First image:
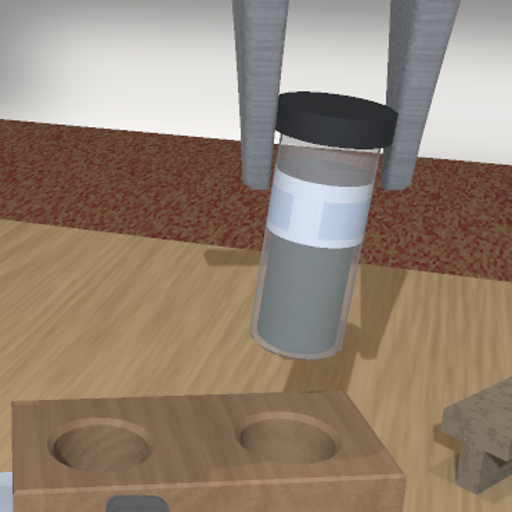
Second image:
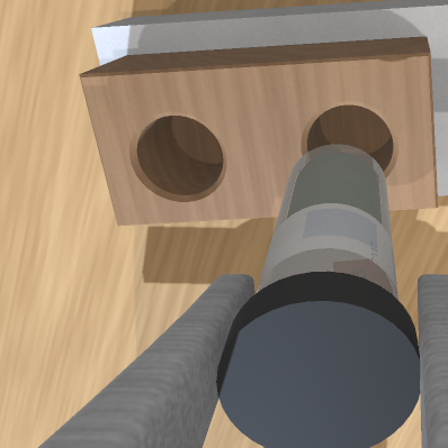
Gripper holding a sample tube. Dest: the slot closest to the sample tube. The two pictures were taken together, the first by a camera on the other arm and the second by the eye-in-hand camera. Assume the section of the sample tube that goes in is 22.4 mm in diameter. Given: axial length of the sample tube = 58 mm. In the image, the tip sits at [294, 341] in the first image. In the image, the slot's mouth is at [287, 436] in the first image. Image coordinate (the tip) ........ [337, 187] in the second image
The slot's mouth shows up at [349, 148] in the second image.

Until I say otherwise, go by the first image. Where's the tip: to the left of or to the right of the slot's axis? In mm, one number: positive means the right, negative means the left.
0
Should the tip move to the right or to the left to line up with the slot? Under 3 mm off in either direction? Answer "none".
none
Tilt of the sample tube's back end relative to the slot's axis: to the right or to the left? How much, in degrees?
right, 5°
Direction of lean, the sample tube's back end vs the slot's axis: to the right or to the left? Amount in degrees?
right, 5°
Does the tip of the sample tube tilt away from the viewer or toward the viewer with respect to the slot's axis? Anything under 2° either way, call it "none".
none
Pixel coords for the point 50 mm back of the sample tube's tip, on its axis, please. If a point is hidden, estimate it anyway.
[330, 142]
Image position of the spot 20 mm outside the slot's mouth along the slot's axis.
[293, 364]
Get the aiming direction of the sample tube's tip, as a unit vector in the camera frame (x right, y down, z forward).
[-0.09, 0.93, 0.36]
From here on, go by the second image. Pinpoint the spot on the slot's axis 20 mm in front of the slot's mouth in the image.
[341, 176]
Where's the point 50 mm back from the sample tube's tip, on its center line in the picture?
[324, 340]
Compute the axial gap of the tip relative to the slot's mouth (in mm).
26 mm
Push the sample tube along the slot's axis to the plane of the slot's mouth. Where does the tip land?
[348, 148]
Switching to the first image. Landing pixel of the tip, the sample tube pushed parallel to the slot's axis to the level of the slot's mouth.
[286, 436]
